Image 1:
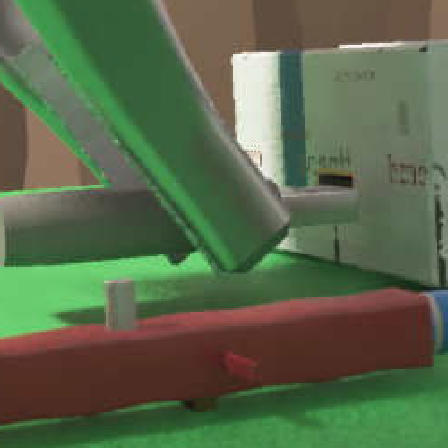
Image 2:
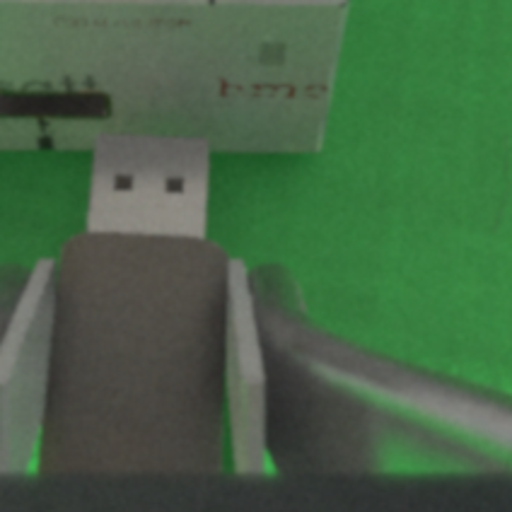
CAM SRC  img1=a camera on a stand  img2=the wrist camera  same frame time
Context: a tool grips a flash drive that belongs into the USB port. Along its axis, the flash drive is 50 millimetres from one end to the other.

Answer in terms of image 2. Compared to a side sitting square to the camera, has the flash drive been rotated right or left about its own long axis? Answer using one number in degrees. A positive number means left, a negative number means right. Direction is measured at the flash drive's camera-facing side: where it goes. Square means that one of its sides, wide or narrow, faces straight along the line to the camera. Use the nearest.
3
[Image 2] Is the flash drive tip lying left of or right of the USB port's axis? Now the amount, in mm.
Right, 12 mm
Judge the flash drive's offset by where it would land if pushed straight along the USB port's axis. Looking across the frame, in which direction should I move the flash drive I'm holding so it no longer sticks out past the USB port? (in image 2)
To the left.
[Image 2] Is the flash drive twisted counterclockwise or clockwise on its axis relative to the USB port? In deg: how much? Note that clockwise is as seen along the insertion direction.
0 degrees
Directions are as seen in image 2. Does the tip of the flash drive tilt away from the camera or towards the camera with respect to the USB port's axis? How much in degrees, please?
0 degrees
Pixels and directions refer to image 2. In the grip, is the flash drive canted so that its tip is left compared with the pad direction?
No
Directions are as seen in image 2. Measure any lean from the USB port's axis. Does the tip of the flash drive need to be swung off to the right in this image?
No.
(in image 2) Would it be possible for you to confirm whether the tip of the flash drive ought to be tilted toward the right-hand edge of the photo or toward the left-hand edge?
It ought to be tilted toward the left-hand edge.
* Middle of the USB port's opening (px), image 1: (336, 190)
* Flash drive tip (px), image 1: (343, 202)
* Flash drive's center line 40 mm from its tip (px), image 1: (67, 226)
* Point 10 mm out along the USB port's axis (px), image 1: (275, 195)
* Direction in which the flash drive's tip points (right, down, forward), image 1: [0.92, -0.05, 0.39]
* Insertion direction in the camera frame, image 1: [0.90, -0.05, 0.44]
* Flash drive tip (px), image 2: (153, 144)
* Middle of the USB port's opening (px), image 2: (47, 104)
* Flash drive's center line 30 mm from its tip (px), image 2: (132, 430)
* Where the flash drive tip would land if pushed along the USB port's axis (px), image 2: (154, 109)
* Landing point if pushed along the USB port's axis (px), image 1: (369, 200)
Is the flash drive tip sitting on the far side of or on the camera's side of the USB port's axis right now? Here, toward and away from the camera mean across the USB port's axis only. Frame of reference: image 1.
Camera's side
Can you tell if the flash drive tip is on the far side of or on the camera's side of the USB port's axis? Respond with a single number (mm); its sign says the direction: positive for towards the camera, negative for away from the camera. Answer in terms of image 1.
11
